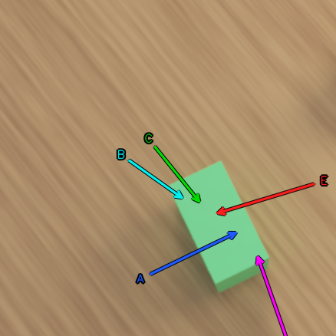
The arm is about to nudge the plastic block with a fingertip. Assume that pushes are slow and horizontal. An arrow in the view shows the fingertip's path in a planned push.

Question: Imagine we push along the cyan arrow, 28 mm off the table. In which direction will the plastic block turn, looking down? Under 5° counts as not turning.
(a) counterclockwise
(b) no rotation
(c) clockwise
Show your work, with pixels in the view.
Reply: The push goes from [129, 160] to [181, 197].
In the view, it goes mostly right.
The center of mass is at [219, 229].
The push's line passes through the center of mass.
Pushing right, through the center of mass, slides it with almost no turn.
Answer: b
